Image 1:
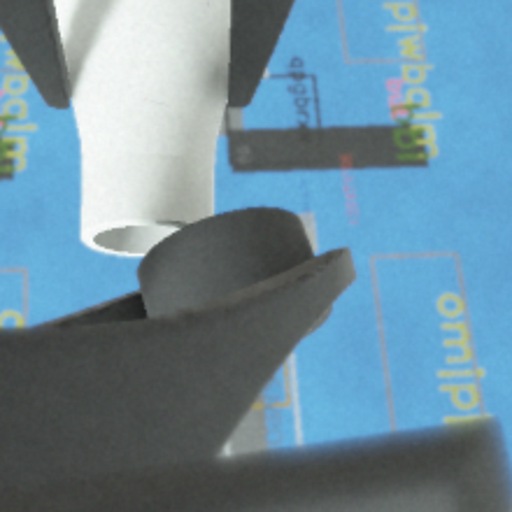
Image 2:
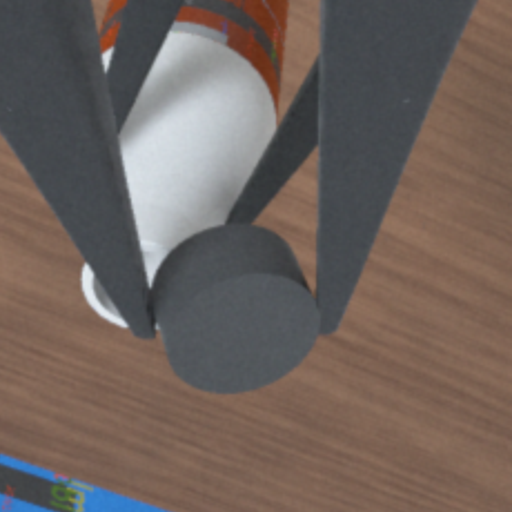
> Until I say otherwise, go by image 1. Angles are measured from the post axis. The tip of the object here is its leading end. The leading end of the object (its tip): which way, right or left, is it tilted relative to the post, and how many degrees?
Left, 16°
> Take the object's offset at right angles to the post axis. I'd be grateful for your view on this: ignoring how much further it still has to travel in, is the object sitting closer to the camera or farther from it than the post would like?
closer
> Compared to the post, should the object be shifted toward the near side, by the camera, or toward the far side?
Toward the far side, 11 mm.
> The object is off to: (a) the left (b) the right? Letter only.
b
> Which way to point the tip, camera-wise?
Toward the camera.
